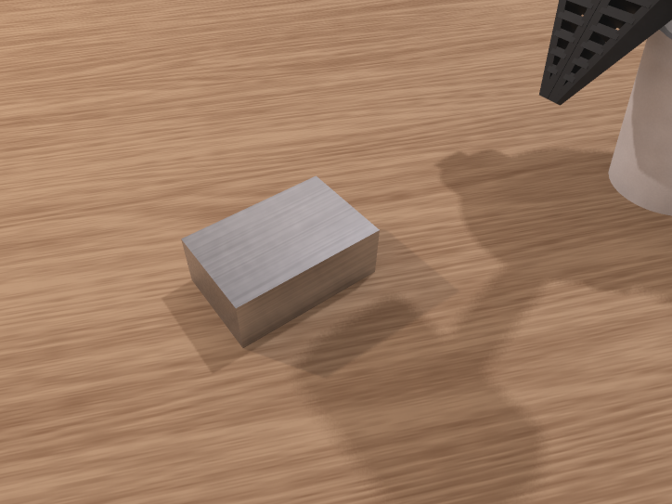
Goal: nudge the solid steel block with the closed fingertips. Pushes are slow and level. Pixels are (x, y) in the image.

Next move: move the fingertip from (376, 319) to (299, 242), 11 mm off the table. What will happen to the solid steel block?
It slides, and turns counterclockwise by about 40° (seen from above).
